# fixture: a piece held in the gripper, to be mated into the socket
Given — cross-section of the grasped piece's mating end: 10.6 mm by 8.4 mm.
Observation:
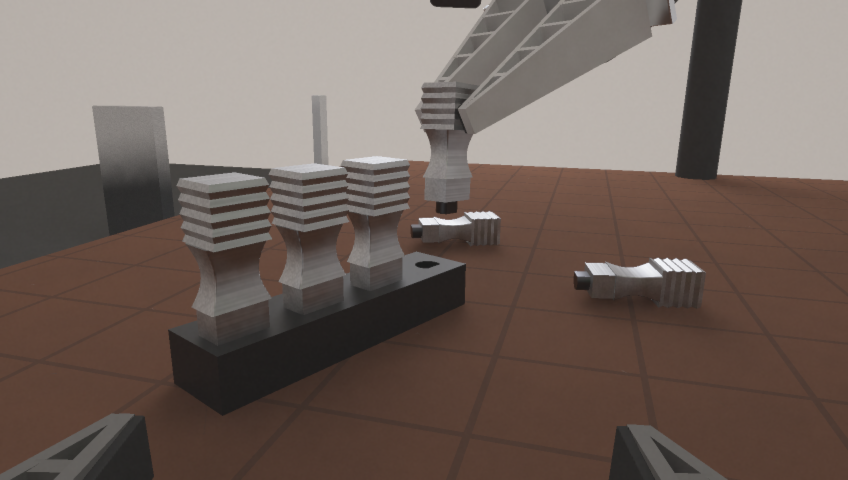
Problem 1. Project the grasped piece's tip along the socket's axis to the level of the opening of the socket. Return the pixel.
[445, 262]
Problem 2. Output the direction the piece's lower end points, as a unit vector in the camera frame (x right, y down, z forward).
[-0.03, 0.98, 0.18]
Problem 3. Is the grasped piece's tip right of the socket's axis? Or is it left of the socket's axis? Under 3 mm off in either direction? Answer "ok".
right
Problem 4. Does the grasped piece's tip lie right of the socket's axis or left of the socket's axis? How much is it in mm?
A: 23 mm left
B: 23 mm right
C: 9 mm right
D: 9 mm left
C
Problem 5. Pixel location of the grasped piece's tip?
[446, 212]
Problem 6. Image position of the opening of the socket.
[427, 264]
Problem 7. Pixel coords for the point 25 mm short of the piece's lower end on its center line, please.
[448, 160]
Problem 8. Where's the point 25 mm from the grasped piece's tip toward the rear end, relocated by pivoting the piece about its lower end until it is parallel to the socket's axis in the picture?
[447, 160]
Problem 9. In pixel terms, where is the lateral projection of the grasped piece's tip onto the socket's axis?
[428, 214]
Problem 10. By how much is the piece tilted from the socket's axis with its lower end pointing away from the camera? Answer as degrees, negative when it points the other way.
-5
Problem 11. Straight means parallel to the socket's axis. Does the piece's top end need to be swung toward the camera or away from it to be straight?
The top end needs to be swung toward the camera.
